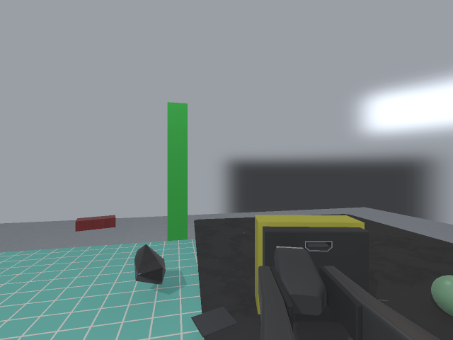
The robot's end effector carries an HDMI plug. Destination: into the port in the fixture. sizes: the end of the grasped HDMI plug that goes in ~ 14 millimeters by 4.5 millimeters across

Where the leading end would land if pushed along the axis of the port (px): (287, 247)
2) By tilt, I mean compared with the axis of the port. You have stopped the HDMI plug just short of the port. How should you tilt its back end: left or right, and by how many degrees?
Right, 8.3°
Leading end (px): (289, 250)
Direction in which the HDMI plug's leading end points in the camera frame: [0.18, 0.00, 0.98]
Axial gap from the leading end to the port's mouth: 5 mm
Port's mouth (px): (318, 246)
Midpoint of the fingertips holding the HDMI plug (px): (296, 280)
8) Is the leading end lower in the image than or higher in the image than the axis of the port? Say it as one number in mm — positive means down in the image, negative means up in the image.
1
